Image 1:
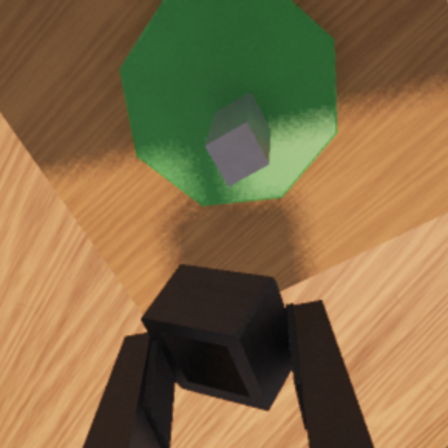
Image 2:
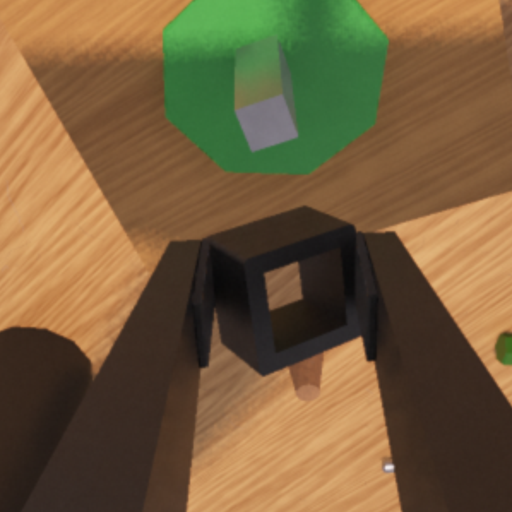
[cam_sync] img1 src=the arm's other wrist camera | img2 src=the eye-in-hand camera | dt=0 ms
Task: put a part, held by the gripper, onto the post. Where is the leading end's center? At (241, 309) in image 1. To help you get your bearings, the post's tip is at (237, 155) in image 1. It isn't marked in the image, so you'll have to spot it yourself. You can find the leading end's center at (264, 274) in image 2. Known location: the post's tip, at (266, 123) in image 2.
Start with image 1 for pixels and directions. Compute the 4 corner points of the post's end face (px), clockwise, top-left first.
(204, 146), (246, 121), (269, 164), (228, 186)

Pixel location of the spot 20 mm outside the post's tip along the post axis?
(233, 180)

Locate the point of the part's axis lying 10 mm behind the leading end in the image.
(214, 351)

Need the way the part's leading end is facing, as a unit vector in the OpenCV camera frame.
[0.47, -0.75, 0.46]

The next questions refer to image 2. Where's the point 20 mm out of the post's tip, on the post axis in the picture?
(269, 167)

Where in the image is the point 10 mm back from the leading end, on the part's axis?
(296, 293)

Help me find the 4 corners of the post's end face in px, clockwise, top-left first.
(234, 110), (282, 94), (298, 137), (251, 152)

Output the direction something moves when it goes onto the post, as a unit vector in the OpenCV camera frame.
[-0.01, -0.64, 0.77]

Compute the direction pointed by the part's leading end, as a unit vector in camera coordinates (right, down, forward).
[-0.49, -0.30, 0.82]

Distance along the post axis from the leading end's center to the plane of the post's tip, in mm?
67.4 mm

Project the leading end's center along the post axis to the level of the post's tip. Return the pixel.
(257, 92)

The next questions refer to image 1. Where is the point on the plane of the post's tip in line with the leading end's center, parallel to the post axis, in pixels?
(251, 185)

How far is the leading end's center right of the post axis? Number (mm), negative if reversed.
4.5

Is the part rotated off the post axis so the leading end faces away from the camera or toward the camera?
toward

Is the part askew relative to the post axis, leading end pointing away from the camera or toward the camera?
toward

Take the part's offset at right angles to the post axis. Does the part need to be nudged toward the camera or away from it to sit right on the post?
Toward it

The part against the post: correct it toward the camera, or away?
toward the camera

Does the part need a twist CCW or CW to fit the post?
It needs a 17° twist CCW.

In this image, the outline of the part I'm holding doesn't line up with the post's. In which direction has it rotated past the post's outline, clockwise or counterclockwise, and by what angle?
Clockwise, 17°.
